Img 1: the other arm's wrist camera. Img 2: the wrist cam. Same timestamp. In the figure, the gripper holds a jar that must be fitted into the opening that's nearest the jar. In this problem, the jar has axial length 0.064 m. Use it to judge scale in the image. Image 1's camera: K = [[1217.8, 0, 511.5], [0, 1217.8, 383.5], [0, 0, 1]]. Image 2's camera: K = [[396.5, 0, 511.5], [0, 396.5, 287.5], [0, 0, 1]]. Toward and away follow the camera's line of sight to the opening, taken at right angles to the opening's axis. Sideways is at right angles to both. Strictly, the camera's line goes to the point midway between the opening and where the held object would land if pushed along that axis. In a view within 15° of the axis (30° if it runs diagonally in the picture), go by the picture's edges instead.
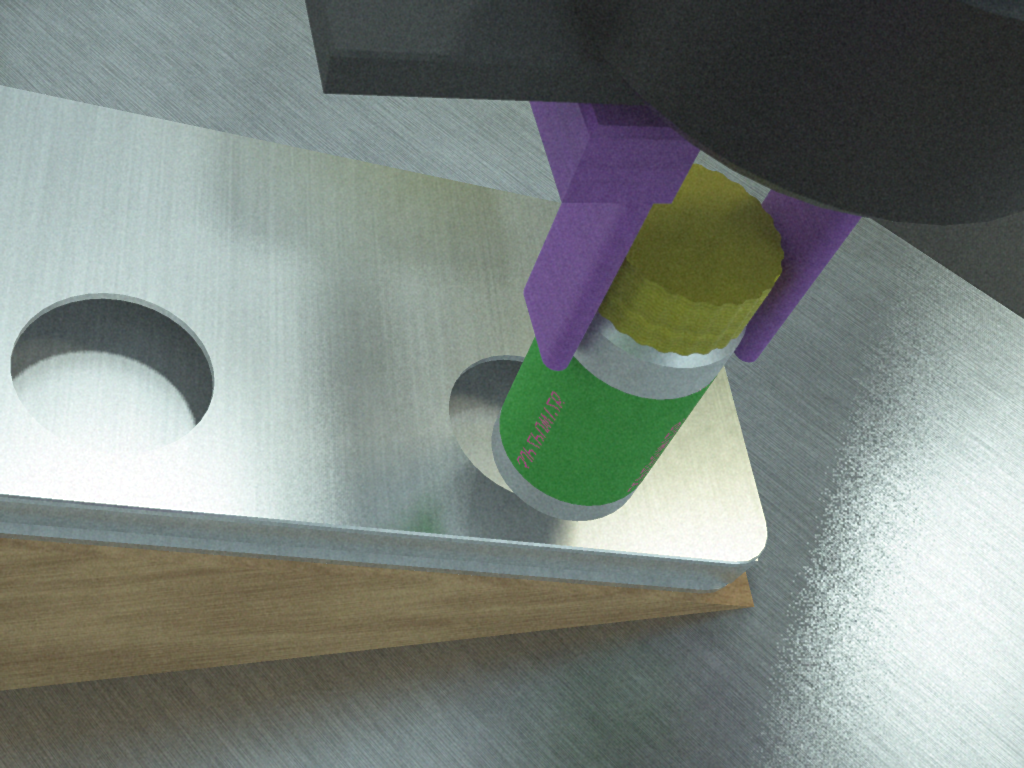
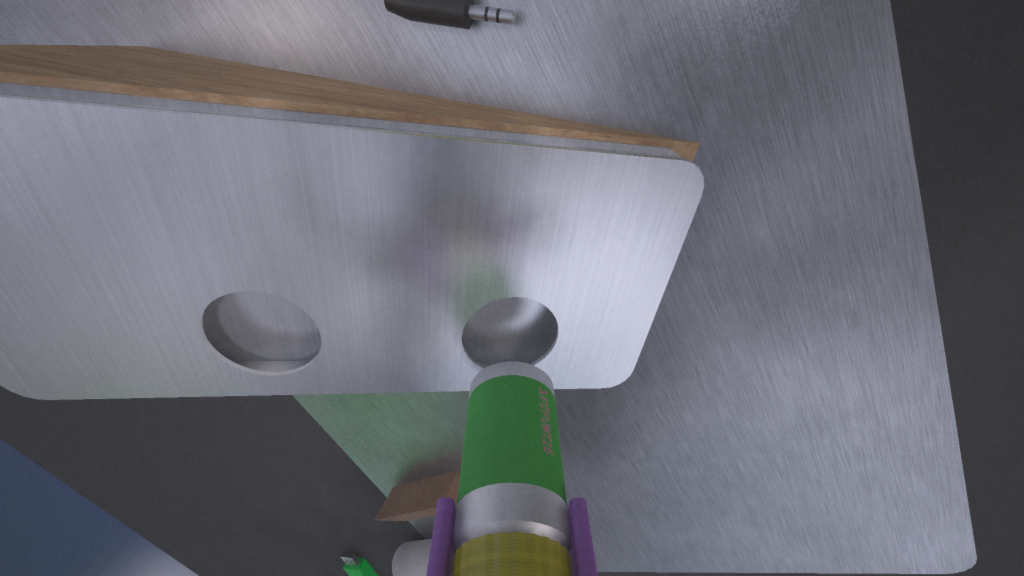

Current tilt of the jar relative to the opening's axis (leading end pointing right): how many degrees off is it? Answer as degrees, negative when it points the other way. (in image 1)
5
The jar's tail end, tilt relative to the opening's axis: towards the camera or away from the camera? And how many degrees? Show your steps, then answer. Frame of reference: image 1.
If it were straight, the jar would be seen about 42° from end-on
It's seen about 36° from end-on
Its tail end leans 42 - 36 = 6° towards the camera, so its leading end points away from the camera
Final answer: 6° towards
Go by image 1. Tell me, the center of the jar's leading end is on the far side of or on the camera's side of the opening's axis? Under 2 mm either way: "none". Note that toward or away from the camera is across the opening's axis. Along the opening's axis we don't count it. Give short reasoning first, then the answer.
Image 1: leading end at [563, 457], opening at [529, 424]
Image 2: leading end at [511, 387], opening at [510, 337]
Let g be the gap along the axis, d the offset away from image 1's camera, and s the offset to the right in image 1
s ≈ 8.8 mm
In image 1 it looks -1.1 mm out along the axis: 0.67 g + 0.74 d - 0.02 s = -1.1
In image 2 it looks 16.6 mm out along the axis: 0.66 g - 0.45 d + 0.61 s = 16.6
Solving: g = 10.0 mm, d = -10.3 mm
Final answer: Camera's side
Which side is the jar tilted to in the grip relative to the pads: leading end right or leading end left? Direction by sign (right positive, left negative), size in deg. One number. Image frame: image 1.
0
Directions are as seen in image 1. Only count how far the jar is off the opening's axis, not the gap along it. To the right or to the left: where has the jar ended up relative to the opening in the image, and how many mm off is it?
To the right, 8.8 mm
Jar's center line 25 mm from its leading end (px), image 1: [607, 381]
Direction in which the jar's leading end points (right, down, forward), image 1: [-0.26, 0.55, 0.79]
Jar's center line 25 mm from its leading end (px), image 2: [511, 453]
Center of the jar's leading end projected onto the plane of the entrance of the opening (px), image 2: [508, 366]
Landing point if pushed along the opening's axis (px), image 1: [541, 485]
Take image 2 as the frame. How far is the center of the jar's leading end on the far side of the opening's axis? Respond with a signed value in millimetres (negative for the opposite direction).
13.2
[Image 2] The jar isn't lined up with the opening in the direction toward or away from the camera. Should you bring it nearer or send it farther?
Nearer
